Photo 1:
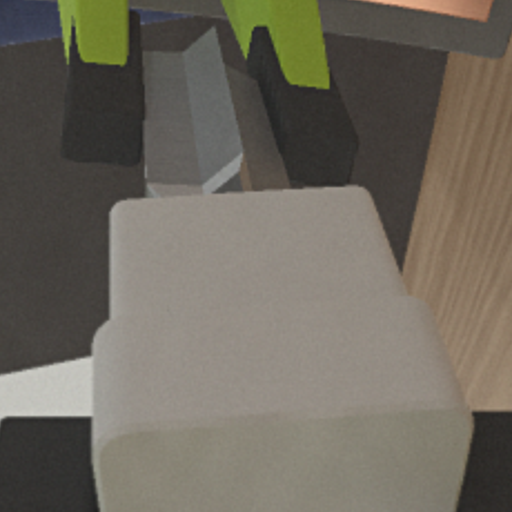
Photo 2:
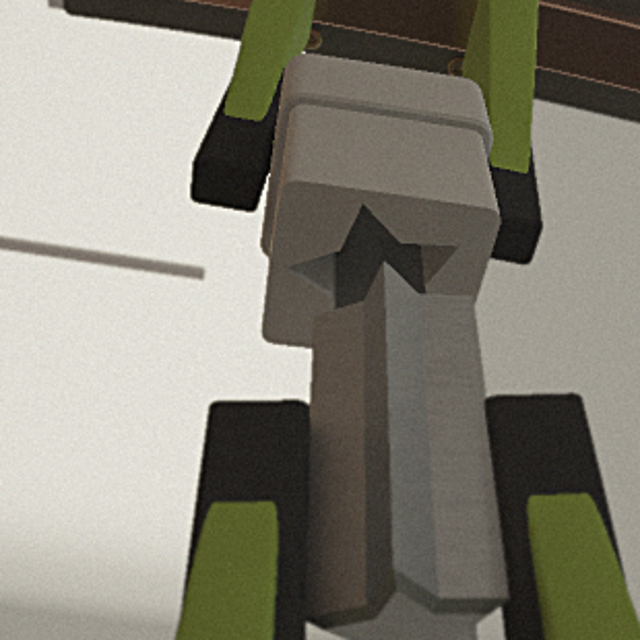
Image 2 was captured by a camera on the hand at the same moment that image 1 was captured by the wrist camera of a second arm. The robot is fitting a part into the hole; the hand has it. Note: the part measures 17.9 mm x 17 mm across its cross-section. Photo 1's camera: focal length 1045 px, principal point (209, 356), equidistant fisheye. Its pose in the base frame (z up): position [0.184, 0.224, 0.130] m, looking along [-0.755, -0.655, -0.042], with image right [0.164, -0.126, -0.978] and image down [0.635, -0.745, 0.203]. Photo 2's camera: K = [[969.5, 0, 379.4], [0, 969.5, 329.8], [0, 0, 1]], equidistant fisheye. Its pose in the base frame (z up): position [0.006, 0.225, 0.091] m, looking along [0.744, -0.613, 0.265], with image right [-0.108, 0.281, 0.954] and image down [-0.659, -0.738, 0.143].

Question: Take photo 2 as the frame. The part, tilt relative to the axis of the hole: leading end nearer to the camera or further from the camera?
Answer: Nearer
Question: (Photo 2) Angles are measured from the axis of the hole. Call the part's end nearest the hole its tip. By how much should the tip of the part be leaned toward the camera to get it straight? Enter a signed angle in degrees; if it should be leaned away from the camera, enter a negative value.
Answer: -2.0°
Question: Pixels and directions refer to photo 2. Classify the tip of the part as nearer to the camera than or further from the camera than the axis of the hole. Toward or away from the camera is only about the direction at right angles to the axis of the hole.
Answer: Nearer
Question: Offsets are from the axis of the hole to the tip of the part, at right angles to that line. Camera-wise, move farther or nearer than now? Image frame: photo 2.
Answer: Farther
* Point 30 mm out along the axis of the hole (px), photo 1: (218, 151)
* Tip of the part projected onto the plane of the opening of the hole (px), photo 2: (393, 269)
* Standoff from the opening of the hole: 10 mm
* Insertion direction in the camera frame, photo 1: [0.08, 0.65, -0.76]
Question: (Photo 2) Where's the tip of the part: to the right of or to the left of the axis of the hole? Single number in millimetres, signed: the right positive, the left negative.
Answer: 2
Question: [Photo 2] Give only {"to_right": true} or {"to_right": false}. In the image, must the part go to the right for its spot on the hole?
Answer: {"to_right": false}
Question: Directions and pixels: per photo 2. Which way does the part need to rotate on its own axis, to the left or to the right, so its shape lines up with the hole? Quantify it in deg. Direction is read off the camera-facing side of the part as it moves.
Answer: Right, 1.4°
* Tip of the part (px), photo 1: (217, 228)
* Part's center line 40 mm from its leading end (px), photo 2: (409, 630)
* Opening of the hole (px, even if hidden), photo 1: (242, 293)
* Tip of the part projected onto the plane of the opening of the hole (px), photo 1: (225, 280)
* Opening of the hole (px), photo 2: (375, 279)
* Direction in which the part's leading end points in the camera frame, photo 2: [-0.02, -0.67, 0.74]
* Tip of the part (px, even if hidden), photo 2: (396, 319)
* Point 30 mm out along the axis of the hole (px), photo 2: (382, 463)
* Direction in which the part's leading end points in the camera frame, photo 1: [0.08, 0.62, -0.78]
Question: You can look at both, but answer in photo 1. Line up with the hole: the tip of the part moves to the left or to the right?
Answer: Right
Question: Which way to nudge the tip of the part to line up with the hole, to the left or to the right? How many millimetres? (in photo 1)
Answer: Right, 2 mm
